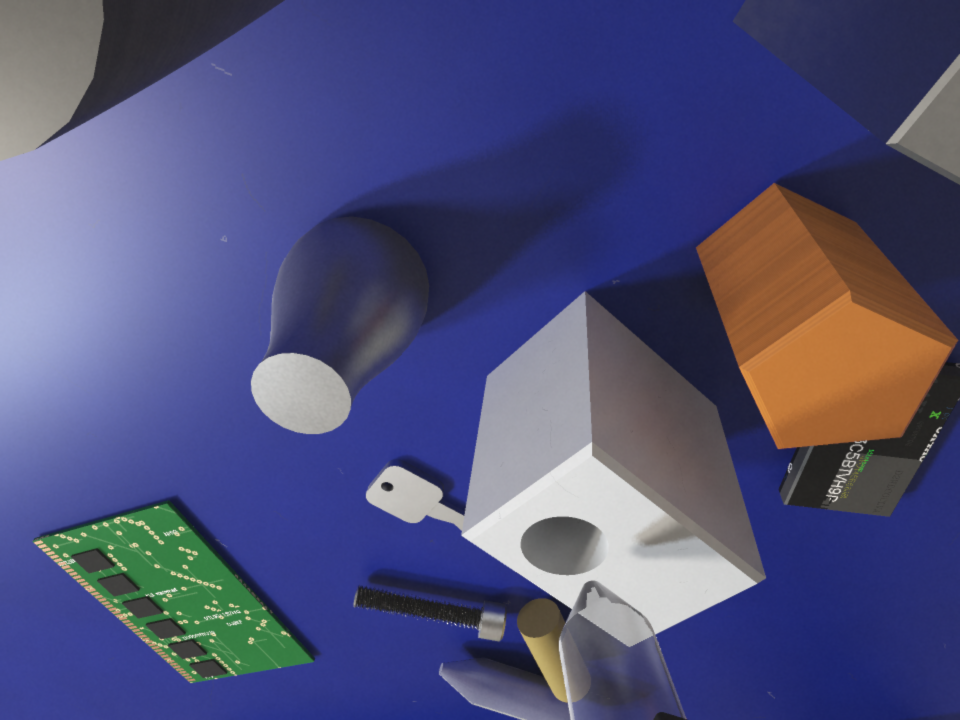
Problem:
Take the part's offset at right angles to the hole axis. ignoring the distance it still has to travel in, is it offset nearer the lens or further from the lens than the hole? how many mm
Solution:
further from the lens, 2.5 mm
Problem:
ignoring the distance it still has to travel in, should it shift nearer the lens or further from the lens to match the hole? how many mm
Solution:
nearer the lens, 2.5 mm
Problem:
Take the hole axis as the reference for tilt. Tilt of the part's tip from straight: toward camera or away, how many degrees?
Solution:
Away, 17°
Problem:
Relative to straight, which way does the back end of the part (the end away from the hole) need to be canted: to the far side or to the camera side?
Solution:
Far side
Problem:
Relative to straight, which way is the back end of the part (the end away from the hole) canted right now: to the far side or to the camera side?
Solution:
Camera side
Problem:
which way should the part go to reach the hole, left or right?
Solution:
left
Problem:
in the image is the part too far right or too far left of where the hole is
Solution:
too far right
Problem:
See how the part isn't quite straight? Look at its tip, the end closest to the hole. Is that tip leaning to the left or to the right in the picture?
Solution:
Left
